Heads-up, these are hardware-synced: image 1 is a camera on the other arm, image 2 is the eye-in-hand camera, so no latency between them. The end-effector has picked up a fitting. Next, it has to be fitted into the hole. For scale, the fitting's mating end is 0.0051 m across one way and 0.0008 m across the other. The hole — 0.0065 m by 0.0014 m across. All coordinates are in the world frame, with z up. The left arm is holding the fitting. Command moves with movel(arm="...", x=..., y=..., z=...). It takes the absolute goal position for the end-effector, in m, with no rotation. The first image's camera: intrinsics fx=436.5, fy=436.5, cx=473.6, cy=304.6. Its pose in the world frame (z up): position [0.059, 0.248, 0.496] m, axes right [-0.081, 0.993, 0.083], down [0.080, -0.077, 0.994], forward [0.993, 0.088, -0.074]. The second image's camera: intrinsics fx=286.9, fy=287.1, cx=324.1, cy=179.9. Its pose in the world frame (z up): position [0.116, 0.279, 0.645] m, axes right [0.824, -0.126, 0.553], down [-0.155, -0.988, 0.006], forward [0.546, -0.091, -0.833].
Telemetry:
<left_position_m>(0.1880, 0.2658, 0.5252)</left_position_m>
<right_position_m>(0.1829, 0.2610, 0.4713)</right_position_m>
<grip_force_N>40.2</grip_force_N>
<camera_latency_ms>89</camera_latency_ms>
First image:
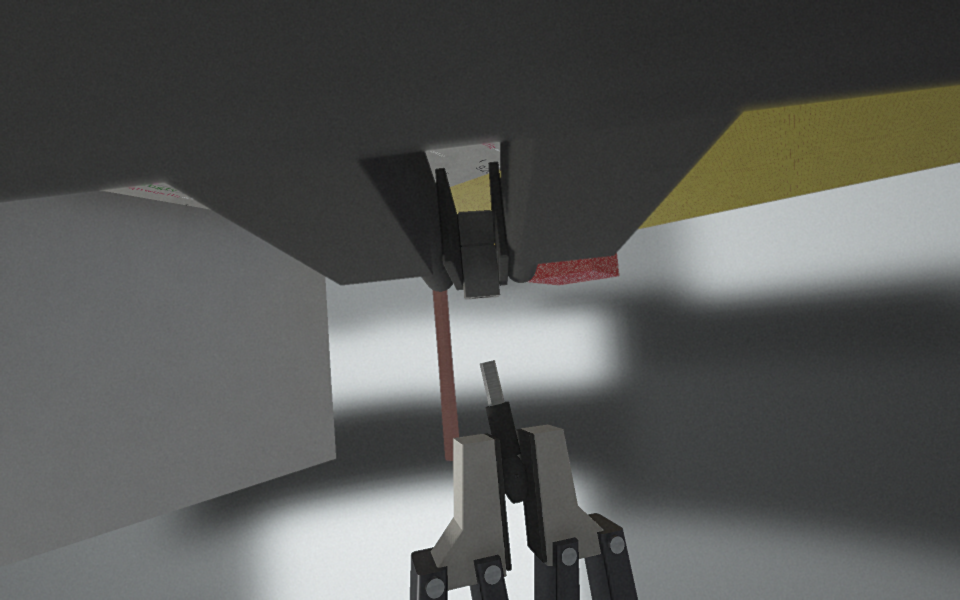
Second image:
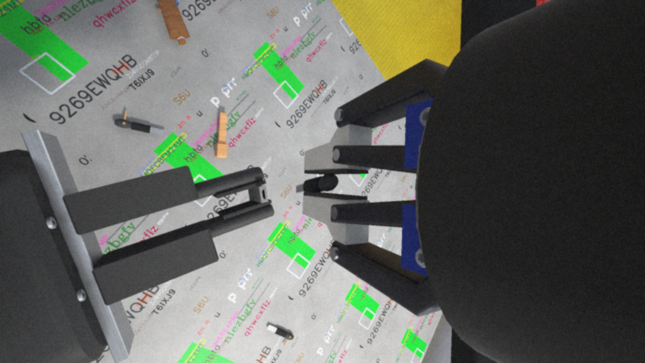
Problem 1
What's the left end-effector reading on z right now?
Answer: 0.5252 m
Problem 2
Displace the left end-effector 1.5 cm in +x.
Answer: movel(arm="left", x=0.2030, y=0.2658, z=0.5252)
